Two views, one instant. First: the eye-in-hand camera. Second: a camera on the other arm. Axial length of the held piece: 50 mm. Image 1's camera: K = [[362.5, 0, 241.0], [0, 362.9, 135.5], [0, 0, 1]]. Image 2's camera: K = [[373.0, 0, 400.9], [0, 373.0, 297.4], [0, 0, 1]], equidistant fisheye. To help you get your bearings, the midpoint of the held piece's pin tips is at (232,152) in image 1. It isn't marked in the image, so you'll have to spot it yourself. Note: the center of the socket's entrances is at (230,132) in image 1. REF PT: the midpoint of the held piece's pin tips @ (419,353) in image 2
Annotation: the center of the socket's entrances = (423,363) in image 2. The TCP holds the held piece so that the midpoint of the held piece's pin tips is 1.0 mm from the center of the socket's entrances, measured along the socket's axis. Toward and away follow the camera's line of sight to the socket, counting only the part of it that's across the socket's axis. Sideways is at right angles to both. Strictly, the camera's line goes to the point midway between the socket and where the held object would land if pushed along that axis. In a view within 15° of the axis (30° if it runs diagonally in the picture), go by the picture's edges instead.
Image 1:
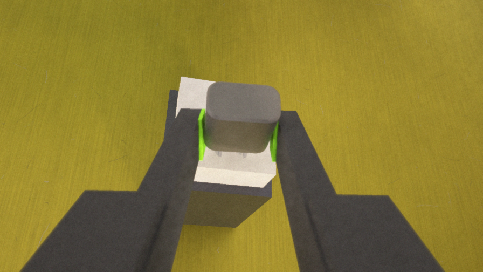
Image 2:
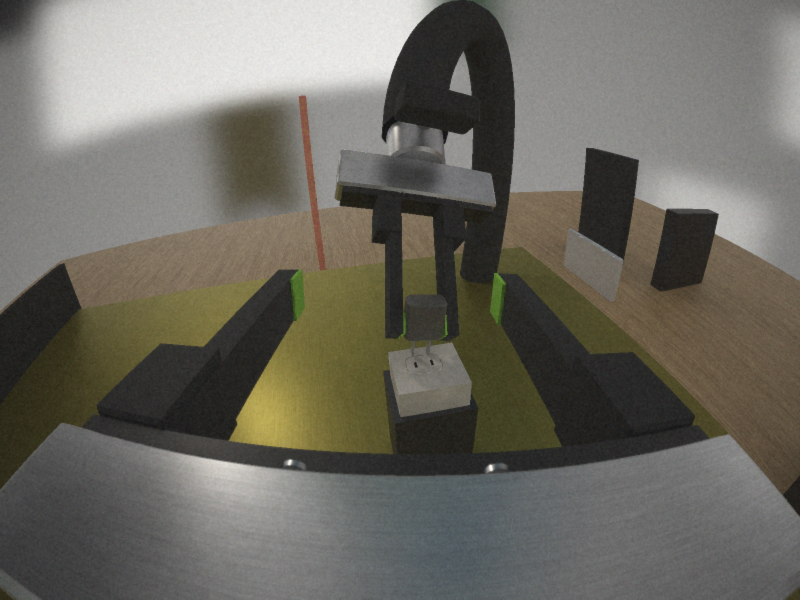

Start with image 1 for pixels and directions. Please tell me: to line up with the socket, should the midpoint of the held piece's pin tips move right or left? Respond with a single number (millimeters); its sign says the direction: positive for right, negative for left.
-6

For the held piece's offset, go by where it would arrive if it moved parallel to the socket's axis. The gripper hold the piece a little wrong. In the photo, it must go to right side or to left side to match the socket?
Left side

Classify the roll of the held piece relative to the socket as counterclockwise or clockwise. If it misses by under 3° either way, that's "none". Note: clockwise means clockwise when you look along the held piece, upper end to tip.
none

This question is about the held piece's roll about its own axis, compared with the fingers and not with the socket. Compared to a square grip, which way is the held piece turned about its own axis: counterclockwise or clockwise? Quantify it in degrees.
clockwise, 0.1°

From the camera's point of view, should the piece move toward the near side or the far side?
Toward the far side.

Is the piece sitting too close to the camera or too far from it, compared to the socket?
Too close
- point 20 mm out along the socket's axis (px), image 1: (239,114)
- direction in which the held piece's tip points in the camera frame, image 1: [-0.12, 0.45, 0.89]
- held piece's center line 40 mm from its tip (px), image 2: (425,311)
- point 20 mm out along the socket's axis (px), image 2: (423,342)
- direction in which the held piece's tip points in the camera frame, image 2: [-0.08, 0.87, 0.49]
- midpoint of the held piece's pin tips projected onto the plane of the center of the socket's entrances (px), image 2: (419,354)
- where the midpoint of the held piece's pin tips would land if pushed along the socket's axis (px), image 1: (231,152)

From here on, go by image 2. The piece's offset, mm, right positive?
-3 mm

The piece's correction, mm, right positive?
3 mm
